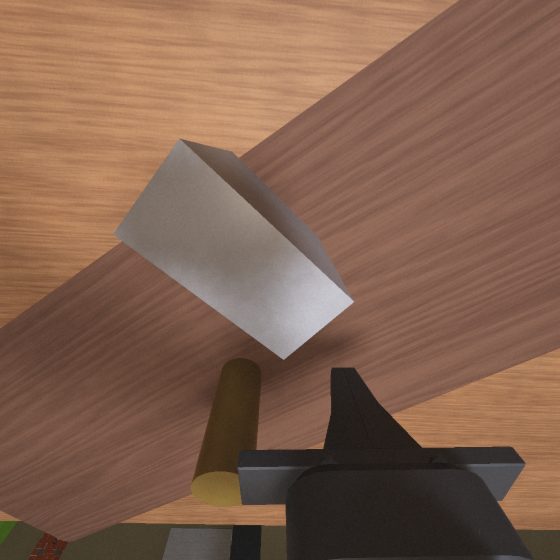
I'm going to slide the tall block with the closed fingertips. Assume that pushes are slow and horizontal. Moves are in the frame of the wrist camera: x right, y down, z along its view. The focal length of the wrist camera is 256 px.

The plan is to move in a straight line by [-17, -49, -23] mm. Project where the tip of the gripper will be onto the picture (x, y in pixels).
[314, 272]

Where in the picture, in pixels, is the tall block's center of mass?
[252, 235]

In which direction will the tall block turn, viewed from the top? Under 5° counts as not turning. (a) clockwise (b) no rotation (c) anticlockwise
c

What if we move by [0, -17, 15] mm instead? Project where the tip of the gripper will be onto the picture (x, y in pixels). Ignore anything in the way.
[335, 332]

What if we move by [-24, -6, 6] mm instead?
[293, 356]
